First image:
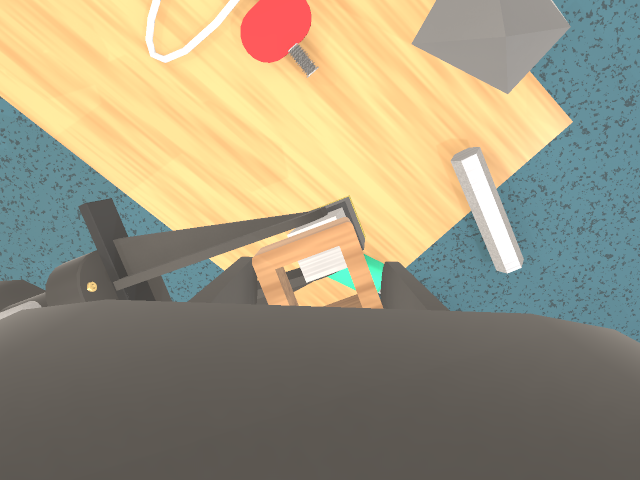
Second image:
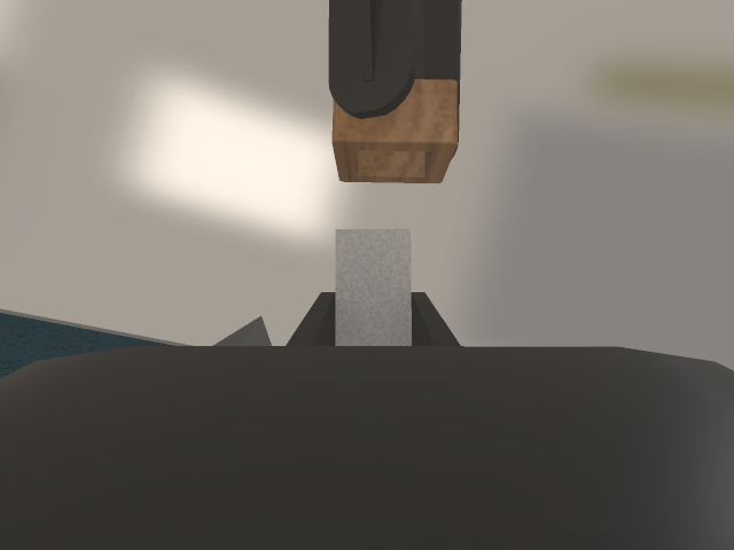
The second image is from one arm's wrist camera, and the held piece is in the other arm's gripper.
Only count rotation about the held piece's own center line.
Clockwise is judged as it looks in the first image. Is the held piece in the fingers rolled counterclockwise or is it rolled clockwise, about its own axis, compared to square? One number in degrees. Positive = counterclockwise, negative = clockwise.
22
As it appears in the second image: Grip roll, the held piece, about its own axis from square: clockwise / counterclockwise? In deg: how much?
clockwise, 22°
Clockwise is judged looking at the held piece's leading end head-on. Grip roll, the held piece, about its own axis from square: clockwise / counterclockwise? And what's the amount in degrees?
clockwise, 22°
